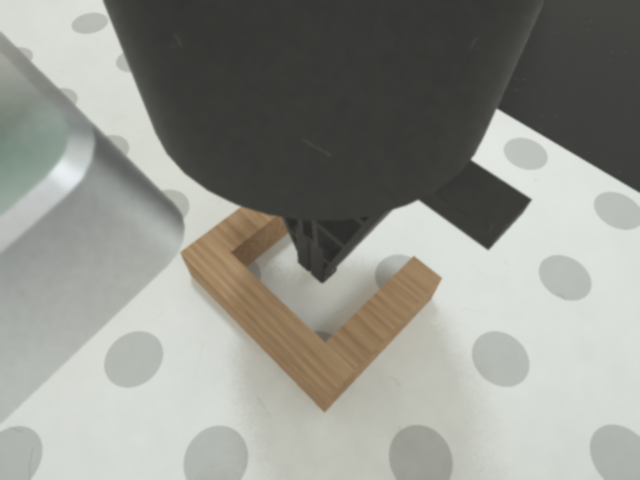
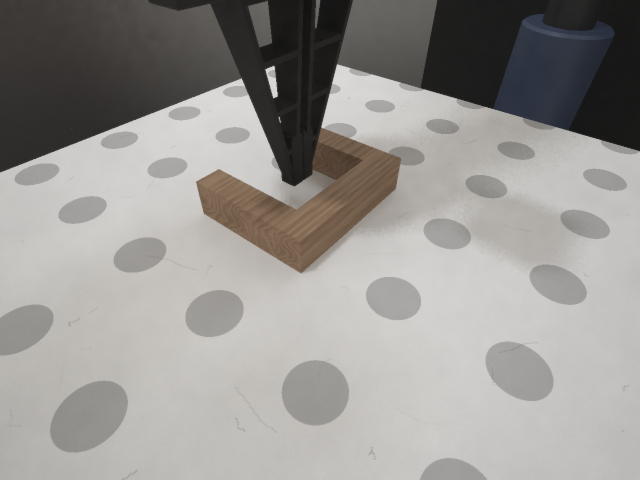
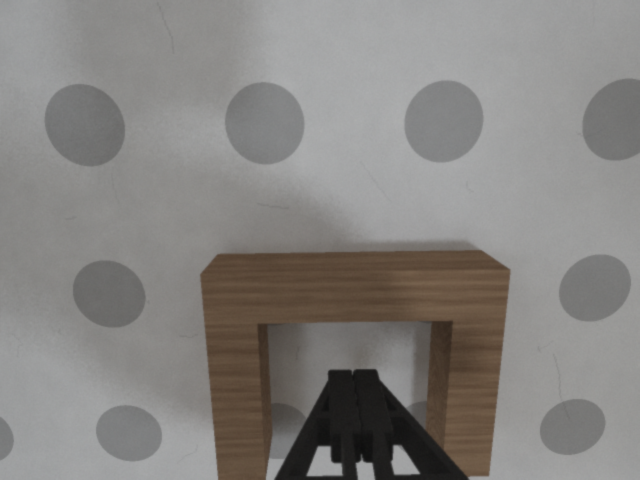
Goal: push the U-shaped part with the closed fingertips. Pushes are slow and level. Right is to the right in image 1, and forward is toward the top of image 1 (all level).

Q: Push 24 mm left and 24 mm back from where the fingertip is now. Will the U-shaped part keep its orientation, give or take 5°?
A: Yes
